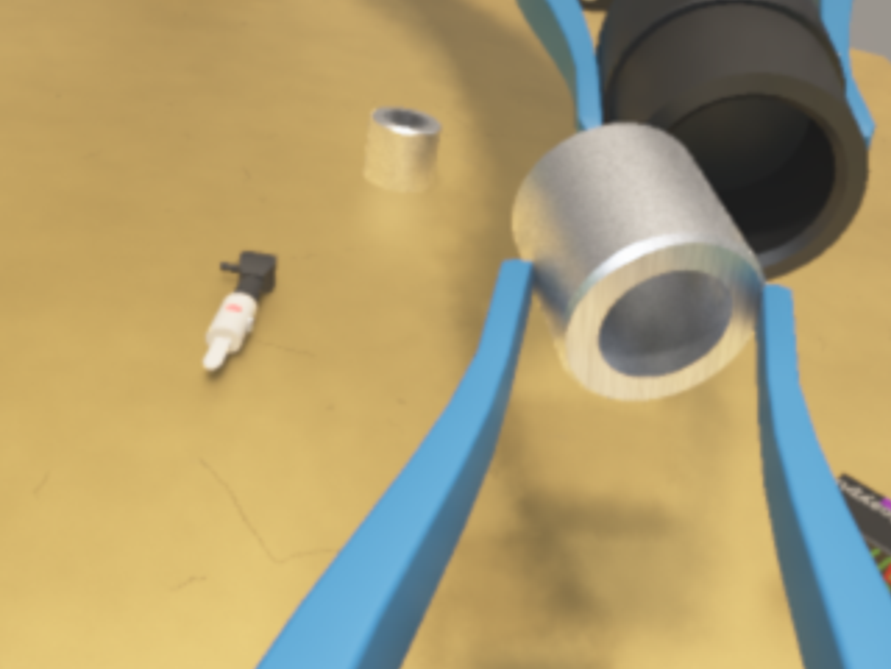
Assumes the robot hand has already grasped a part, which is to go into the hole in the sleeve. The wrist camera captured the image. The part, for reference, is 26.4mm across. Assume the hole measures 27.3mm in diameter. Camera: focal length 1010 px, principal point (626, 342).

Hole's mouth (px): (743, 188)
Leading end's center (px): (607, 209)
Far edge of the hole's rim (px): (751, 262)
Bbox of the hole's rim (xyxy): [648, 103, 837, 263]
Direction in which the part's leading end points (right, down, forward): [-0.30, -0.67, 0.68]
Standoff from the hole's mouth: 7 mm
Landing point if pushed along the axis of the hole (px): (604, 179)
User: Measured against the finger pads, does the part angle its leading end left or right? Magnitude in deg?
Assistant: 22° left
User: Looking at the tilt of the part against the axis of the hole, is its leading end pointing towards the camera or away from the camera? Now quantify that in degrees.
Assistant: 4° towards
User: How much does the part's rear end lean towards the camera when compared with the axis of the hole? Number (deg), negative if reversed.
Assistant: -4
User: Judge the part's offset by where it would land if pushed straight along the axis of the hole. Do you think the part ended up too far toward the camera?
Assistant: Yes
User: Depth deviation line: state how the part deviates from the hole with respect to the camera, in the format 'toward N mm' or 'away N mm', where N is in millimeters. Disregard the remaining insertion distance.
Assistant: toward 6 mm
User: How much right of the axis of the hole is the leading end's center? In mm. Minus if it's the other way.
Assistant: -19
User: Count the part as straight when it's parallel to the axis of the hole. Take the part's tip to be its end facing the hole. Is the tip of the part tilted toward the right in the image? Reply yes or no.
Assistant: no
